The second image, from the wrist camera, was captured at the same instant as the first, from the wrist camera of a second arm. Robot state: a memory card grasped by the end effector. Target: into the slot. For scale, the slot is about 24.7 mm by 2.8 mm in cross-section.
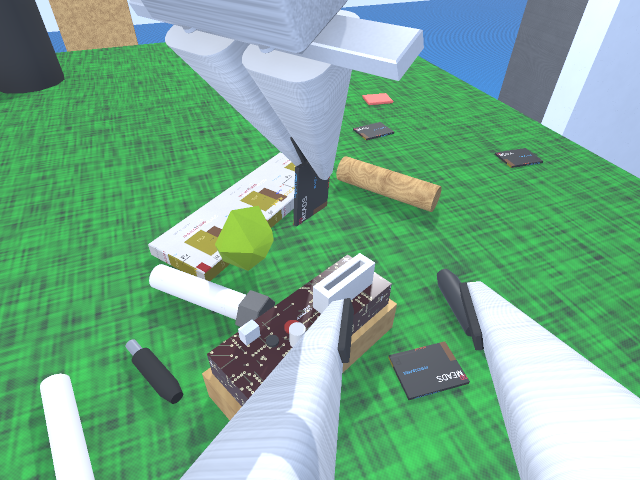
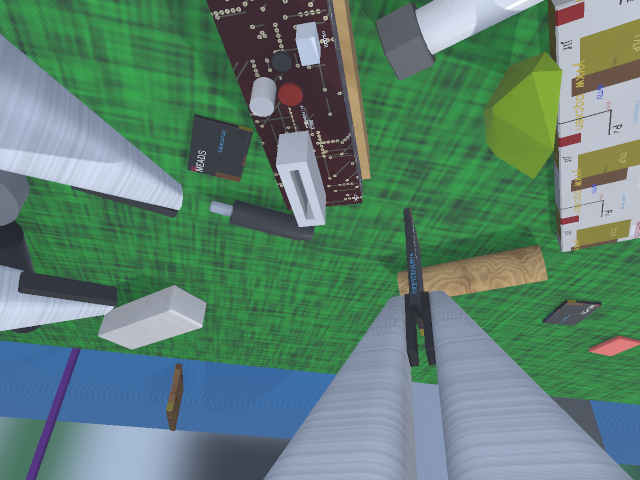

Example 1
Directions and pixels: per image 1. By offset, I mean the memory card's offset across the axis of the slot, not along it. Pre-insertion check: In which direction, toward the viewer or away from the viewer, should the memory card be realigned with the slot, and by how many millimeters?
Toward the viewer, 32 mm
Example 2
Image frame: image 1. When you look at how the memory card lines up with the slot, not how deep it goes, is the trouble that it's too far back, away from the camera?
Yes
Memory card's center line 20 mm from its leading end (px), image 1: (312, 180)
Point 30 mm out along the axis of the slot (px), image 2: (297, 275)
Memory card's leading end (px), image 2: (412, 229)
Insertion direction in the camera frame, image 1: [-0.01, 0.75, 0.66]
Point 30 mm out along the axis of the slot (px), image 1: (349, 222)
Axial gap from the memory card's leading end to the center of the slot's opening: 8 mm
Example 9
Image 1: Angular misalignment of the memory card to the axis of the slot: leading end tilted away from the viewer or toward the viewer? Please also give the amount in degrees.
Toward, 1°
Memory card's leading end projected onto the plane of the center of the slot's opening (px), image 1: (310, 228)
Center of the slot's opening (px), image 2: (302, 197)
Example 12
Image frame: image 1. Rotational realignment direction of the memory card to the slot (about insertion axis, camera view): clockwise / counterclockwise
clockwise
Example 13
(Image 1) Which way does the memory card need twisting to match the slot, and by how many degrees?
Clockwise, 6°
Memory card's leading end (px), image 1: (310, 215)
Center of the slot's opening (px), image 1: (345, 274)
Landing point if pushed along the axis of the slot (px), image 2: (409, 209)
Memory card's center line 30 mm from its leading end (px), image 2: (419, 314)
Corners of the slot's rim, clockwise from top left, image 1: (323, 286), (360, 259), (365, 262), (328, 290)
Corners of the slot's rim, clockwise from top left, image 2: (289, 171), (298, 170), (314, 219), (306, 220)
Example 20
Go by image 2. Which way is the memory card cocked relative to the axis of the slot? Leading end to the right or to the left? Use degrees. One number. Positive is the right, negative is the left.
1
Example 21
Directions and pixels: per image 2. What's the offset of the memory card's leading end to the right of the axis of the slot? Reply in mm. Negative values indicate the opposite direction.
36
